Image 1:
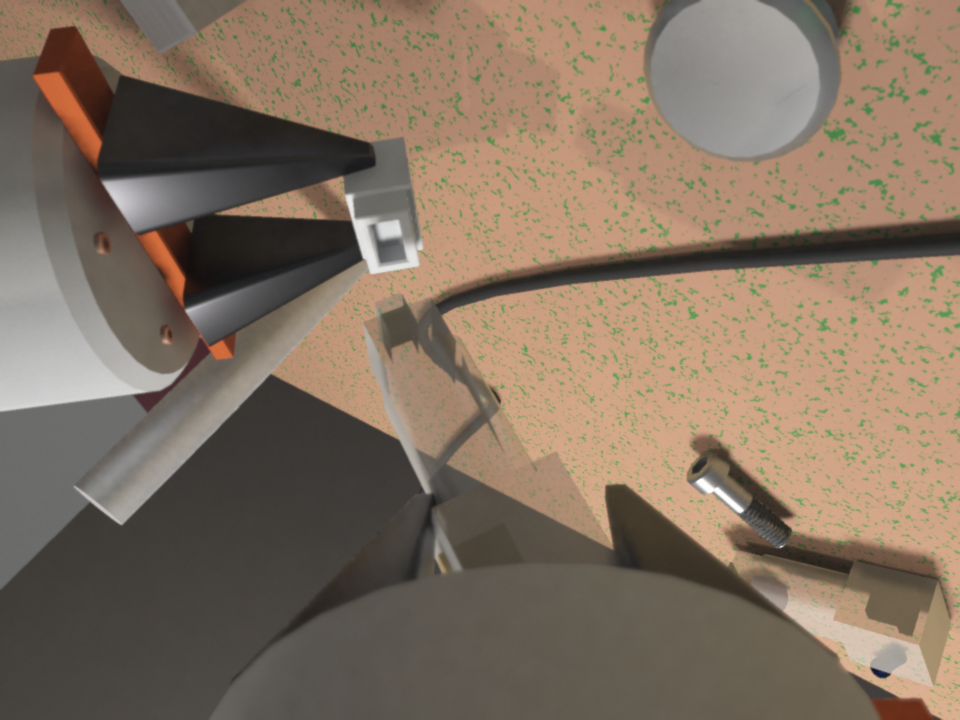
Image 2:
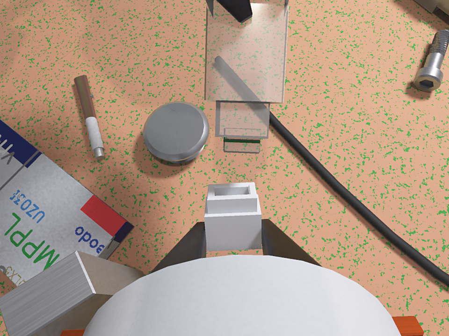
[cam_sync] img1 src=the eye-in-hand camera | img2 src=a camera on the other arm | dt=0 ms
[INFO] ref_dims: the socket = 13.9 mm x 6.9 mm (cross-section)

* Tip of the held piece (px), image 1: (389, 314)
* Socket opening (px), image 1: (389, 244)
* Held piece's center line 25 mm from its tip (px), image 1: (434, 398)
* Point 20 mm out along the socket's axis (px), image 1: (397, 308)
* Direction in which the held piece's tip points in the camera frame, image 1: [-0.45, -0.76, 0.46]
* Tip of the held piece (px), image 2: (241, 152)
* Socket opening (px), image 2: (231, 190)
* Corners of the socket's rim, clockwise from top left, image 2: (214, 186), (247, 185), (249, 193), (214, 195)
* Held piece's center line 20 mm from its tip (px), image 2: (243, 99)
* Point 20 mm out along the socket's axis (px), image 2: (229, 145)
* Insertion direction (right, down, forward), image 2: [0.05, 0.90, 0.42]
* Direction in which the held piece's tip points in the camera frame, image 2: [-0.03, 0.99, 0.14]
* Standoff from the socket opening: 1.8 cm
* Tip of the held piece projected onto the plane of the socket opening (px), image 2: (242, 192)
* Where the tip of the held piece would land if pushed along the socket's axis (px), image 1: (382, 258)
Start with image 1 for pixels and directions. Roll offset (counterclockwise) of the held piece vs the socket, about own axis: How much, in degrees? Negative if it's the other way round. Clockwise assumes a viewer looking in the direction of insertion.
-5
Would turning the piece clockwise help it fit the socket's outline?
No.
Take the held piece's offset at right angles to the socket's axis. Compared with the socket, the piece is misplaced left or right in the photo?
Left
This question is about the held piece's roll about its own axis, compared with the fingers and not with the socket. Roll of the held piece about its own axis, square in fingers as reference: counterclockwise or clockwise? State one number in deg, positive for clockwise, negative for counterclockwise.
7
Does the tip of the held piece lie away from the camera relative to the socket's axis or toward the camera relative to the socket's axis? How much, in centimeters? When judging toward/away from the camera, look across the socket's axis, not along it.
0.5 cm away
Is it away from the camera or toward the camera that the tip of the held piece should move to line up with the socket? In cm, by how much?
0.5 cm toward
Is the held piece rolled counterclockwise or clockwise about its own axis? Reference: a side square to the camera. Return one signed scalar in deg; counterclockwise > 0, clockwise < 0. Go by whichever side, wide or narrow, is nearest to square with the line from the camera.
-12
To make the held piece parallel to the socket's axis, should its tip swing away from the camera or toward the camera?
Away
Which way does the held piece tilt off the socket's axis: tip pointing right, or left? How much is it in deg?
17° left
